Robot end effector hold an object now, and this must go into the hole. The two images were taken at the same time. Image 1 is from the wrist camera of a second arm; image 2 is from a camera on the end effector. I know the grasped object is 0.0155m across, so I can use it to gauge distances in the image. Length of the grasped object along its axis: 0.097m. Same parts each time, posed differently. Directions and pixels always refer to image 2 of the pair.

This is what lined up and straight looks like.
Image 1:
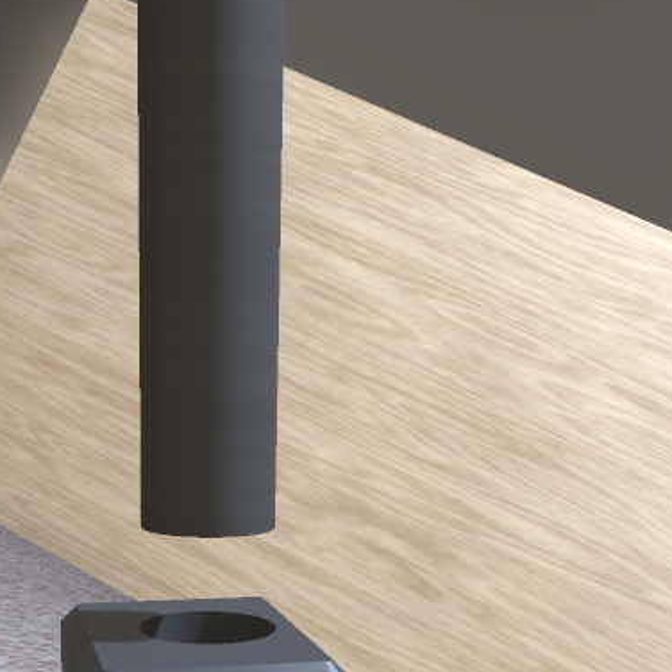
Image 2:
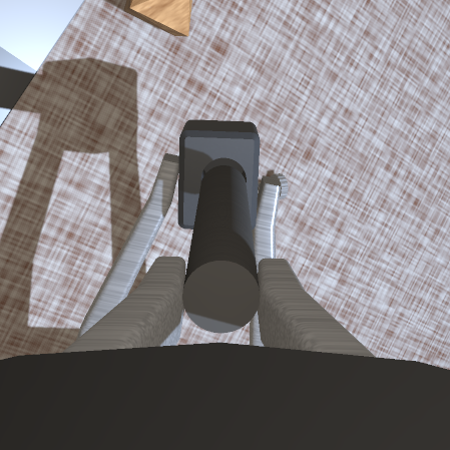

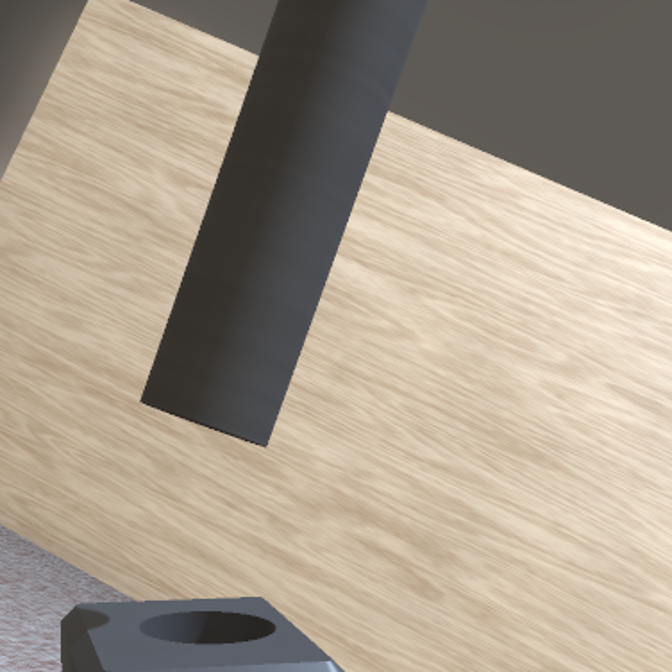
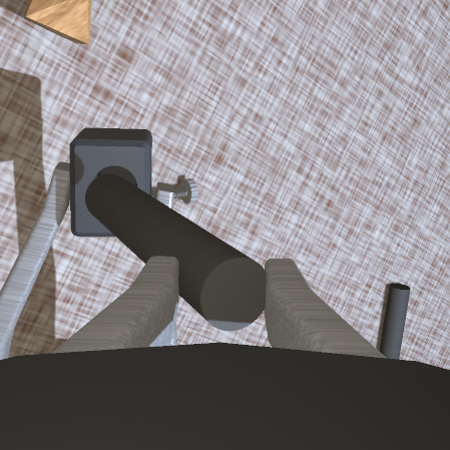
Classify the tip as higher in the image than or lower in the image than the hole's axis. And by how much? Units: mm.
2 mm higher
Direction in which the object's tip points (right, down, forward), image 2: [-0.44, -0.19, 0.88]
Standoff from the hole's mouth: 23 mm

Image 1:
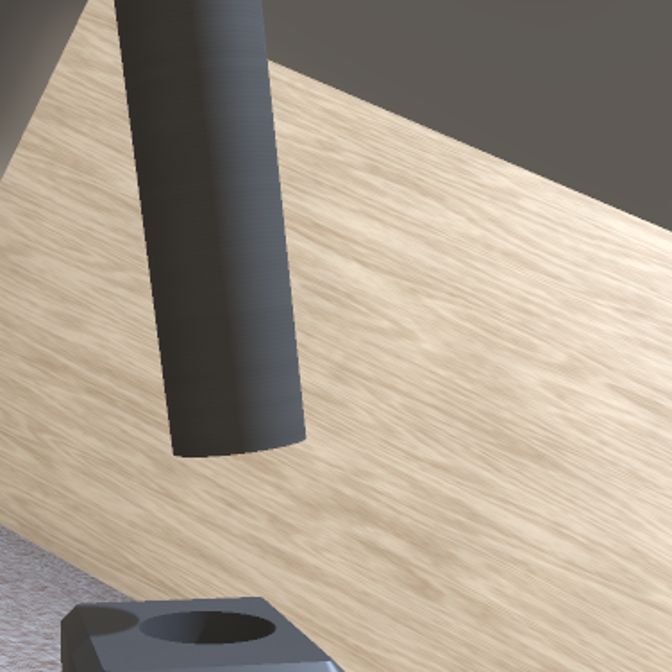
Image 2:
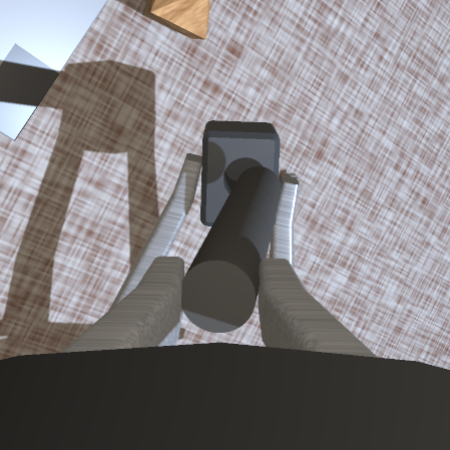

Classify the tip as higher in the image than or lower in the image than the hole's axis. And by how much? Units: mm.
1 mm higher
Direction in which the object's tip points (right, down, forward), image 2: [0.11, -0.22, 0.97]
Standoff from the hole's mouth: 21 mm

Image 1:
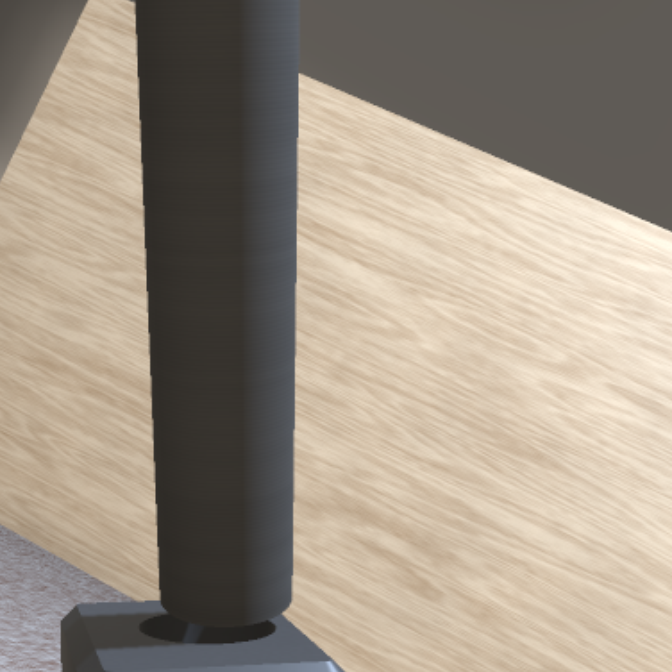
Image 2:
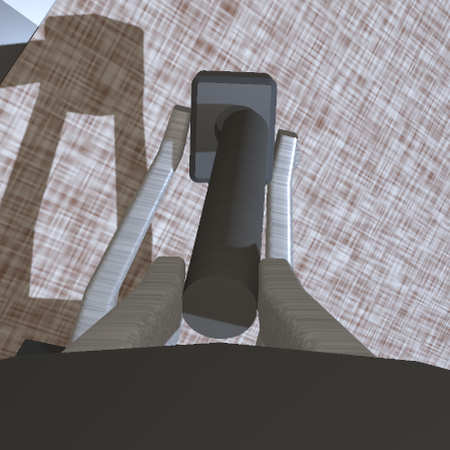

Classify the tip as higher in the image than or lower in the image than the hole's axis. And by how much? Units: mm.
0 mm
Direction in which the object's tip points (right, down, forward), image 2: [0.06, -0.44, 0.90]
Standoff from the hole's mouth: 4 mm
